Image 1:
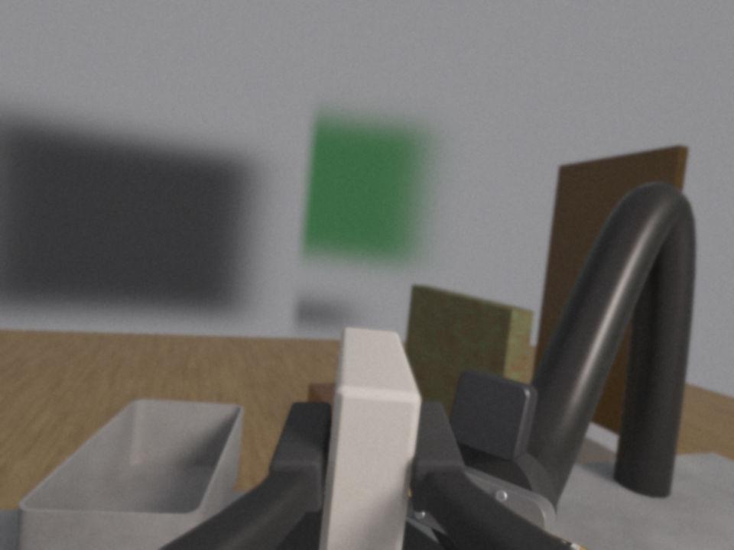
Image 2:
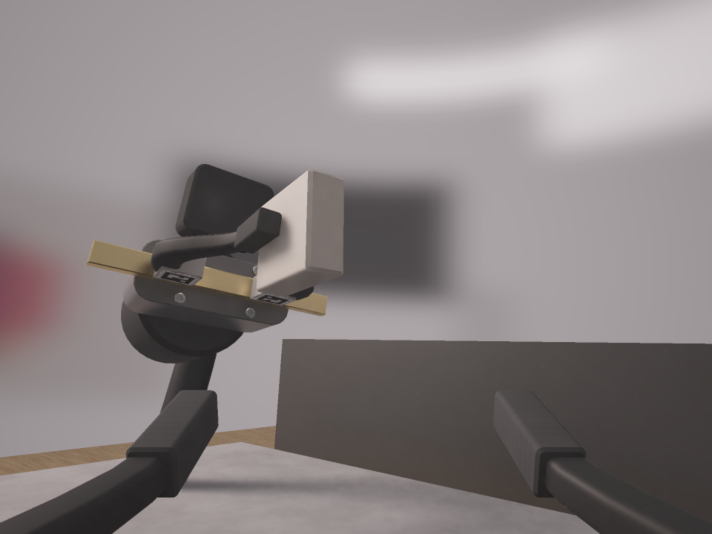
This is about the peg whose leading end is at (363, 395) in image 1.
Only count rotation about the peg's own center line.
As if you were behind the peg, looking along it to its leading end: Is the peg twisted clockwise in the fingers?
yes
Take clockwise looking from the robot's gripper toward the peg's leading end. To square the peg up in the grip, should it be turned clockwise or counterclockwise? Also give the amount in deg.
counterclockwise, 6°
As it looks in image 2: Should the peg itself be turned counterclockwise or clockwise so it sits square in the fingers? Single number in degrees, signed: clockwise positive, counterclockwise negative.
6
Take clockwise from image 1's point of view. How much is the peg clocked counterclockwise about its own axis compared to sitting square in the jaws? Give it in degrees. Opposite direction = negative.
-6
